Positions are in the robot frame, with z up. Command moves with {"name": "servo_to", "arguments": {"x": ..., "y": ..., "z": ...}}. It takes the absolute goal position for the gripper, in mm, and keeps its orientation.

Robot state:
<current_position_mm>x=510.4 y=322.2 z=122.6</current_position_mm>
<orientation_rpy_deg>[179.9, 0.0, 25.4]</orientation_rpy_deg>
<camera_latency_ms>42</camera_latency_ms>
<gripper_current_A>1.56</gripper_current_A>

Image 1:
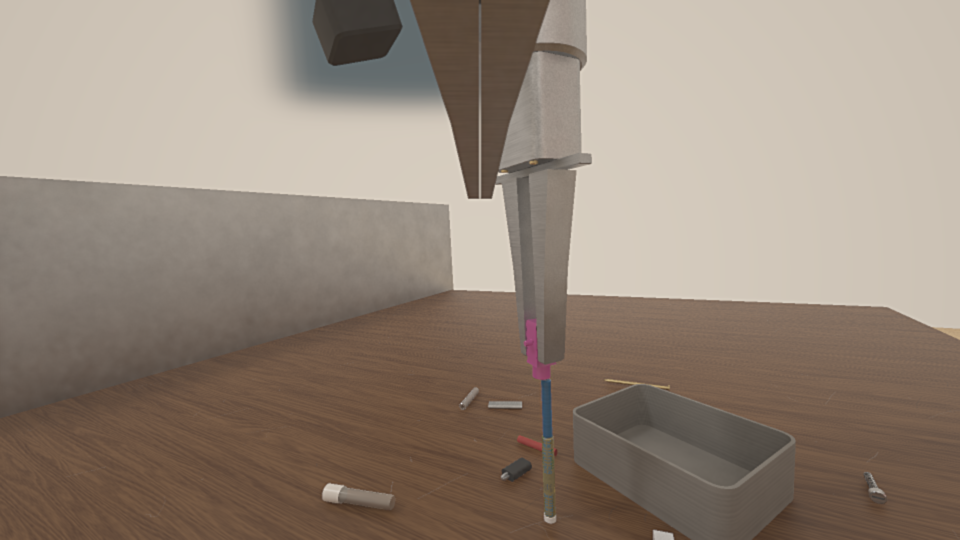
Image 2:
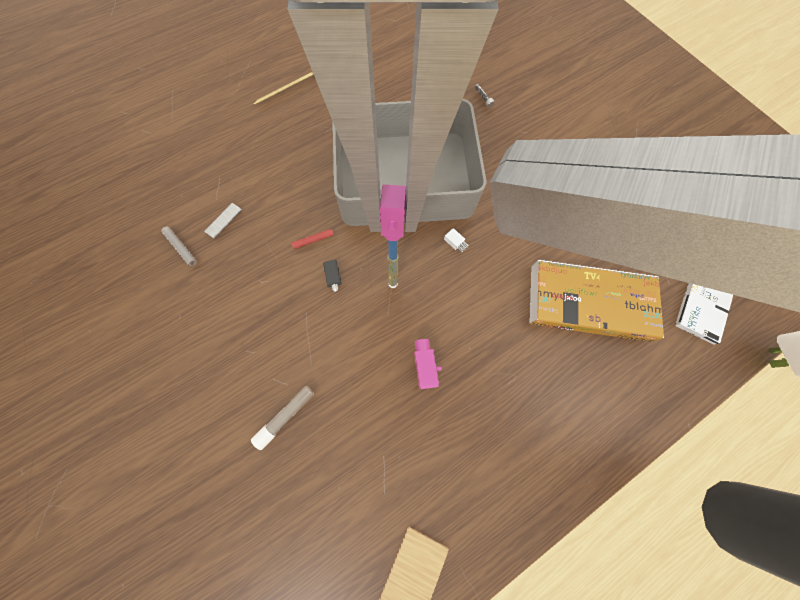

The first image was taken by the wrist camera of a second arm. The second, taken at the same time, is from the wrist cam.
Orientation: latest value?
[179.9, 0.0, 25.4]
